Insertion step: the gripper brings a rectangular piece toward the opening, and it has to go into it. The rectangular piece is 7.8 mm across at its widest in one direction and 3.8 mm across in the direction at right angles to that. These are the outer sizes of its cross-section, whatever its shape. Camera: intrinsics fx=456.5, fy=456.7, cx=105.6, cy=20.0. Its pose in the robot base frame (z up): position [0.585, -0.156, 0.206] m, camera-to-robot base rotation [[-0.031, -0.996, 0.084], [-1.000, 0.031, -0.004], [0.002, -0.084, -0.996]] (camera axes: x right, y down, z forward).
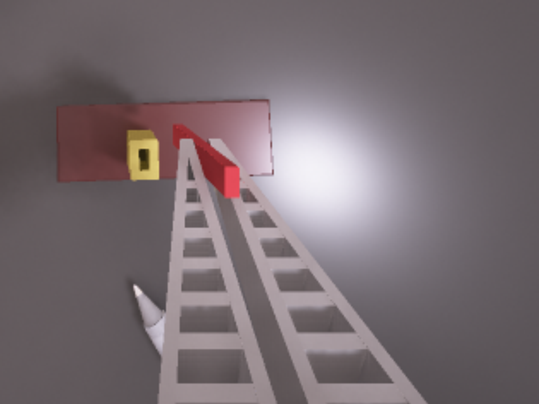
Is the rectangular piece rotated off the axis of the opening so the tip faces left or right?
left
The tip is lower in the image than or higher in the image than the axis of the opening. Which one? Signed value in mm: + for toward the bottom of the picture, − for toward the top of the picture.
-10
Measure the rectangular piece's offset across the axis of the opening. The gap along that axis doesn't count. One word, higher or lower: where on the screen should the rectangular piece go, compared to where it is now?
lower
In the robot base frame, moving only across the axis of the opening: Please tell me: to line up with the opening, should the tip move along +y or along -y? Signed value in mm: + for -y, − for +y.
-13
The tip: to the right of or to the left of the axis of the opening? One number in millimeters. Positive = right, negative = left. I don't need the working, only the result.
12
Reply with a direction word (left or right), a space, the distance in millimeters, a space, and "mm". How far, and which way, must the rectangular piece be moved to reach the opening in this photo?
left 12 mm
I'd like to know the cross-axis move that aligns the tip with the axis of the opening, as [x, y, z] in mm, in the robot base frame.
[-9.7, 12.8, 0.0]
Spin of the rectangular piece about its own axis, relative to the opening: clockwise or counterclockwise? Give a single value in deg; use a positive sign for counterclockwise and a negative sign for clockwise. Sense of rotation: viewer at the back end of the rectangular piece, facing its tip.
-2
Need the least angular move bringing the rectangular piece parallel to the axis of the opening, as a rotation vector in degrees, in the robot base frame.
[-5, 3, 0]
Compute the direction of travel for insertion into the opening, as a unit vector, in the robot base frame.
[0.00, 0.00, -1.00]
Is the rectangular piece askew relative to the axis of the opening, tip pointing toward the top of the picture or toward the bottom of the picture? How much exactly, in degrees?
up, 3°
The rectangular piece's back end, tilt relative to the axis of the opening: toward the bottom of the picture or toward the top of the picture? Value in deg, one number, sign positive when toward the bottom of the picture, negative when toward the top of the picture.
3
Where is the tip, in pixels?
x=177, y=134
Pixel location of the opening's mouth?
x=144, y=159
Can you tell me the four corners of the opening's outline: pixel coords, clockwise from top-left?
x=138, y=149, x=149, y=148, x=150, y=170, x=139, y=170
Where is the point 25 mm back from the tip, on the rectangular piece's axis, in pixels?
x=196, y=150
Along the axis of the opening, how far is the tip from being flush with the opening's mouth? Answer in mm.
Can't tell exactly when looking along the axis: roughly 0 to 11 mm. A side view would settle it.
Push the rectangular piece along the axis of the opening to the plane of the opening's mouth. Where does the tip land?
x=176, y=133
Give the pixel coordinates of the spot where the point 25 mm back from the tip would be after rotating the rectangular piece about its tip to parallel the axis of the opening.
x=189, y=146
